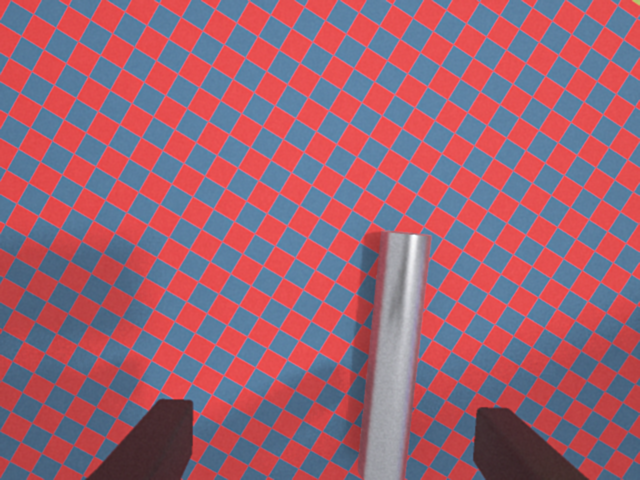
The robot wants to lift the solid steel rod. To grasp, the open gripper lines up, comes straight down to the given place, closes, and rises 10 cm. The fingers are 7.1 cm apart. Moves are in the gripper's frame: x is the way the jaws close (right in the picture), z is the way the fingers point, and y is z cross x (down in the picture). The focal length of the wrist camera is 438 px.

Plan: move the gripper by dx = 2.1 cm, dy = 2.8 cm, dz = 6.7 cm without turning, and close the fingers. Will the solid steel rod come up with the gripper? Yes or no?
Yes

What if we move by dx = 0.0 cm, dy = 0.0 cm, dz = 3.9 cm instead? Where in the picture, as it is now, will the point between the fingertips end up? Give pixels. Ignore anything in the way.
(327, 372)

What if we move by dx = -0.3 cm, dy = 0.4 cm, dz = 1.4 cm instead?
(322, 419)
